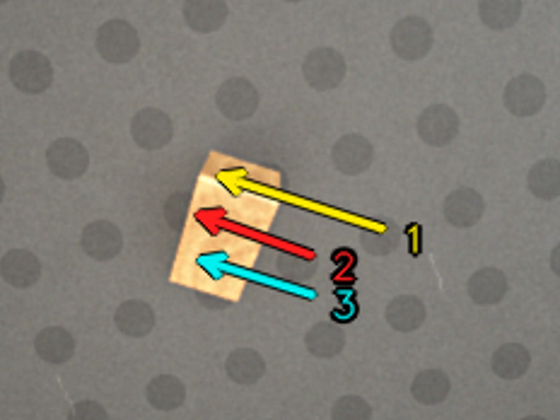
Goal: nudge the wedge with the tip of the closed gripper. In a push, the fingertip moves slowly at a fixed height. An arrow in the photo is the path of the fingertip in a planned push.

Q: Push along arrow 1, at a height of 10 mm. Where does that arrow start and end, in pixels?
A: From (382, 228) to (221, 176)

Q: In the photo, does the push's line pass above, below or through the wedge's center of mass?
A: Above it

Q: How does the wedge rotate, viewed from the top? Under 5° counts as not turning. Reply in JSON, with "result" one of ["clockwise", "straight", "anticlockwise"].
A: {"result": "anticlockwise"}
